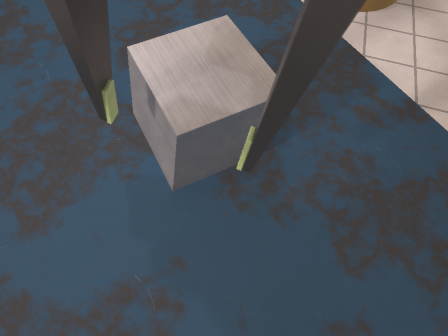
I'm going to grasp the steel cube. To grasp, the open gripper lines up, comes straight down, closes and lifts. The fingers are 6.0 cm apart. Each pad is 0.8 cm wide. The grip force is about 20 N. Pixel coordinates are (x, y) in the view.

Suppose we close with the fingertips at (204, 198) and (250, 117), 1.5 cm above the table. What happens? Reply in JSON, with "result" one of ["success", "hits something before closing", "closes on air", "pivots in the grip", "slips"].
{"result": "hits something before closing"}
